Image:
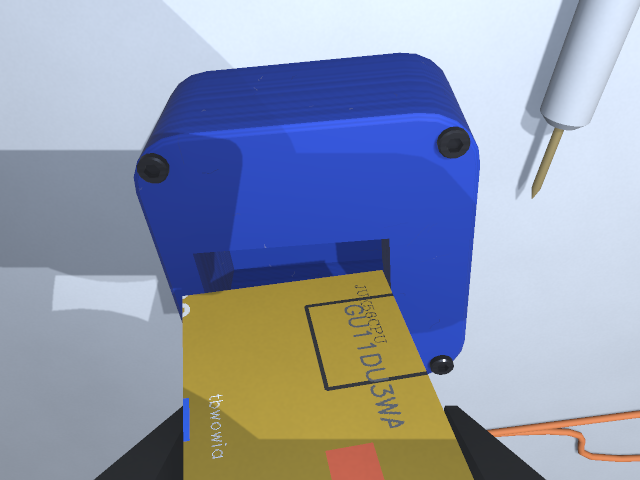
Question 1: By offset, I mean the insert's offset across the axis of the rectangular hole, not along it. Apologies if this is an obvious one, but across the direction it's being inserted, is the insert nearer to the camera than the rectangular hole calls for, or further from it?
further

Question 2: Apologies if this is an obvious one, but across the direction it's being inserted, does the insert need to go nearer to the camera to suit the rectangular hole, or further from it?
nearer

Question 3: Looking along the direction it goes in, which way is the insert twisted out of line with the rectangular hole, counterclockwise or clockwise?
It's twisted 6° clockwise out of line.

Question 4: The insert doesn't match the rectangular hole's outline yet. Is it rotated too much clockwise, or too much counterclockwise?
It's rotated too much clockwise.

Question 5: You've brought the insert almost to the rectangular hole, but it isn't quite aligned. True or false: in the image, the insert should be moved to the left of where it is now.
False

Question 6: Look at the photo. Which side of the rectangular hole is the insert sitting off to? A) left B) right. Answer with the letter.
A

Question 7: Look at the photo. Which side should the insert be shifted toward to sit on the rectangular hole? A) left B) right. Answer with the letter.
B

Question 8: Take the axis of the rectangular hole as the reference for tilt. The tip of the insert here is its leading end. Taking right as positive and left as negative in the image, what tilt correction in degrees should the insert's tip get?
11°
